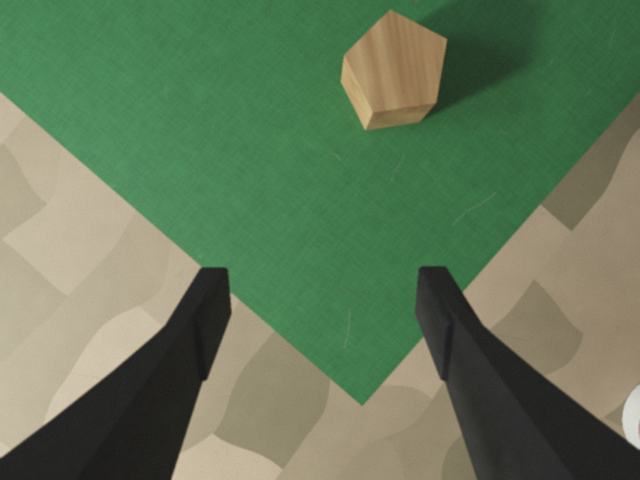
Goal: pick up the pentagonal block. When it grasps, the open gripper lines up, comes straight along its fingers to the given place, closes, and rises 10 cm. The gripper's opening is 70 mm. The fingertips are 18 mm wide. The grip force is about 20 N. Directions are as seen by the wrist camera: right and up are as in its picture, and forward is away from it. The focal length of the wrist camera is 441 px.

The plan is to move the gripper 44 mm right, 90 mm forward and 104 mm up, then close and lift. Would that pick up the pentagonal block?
Yes.
